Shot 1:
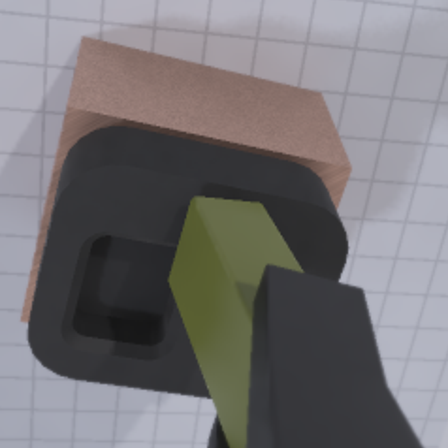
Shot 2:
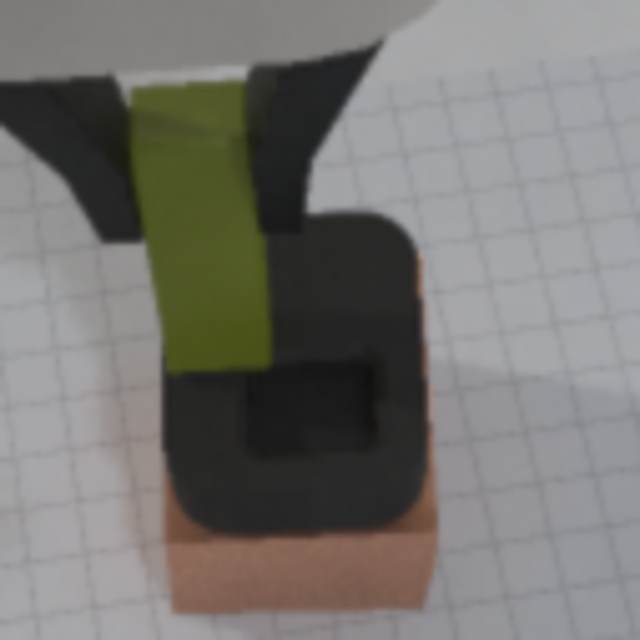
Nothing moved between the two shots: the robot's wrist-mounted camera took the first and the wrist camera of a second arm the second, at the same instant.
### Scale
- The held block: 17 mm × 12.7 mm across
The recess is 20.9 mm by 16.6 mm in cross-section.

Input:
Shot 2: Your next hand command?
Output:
Swing the held block's tail end 11 degrees nearer to the camera, pivoting on its tip. Move the held block 13.6 mm to the right and 12.3 mm nearer to the camera. Then guide it straight in.
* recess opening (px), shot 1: (129, 298)
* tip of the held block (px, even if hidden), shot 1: (214, 241)
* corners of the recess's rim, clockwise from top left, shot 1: (94, 238), (191, 255), (161, 354), (68, 340)
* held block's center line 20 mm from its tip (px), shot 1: (249, 313)
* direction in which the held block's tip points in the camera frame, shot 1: [-0.31, -0.44, 0.84]
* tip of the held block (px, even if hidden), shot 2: (219, 342)
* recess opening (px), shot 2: (312, 401)
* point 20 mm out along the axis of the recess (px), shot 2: (307, 340)
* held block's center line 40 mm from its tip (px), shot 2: (195, 162)
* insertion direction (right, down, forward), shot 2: [0.07, 0.34, 0.94]
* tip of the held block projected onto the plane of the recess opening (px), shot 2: (220, 345)
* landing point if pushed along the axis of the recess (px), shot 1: (213, 237)

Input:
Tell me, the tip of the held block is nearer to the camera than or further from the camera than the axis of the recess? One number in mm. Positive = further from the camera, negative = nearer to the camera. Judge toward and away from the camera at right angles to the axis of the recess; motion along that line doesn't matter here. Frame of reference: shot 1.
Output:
-10.7

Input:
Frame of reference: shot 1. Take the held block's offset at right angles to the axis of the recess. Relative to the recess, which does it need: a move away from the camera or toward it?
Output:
away
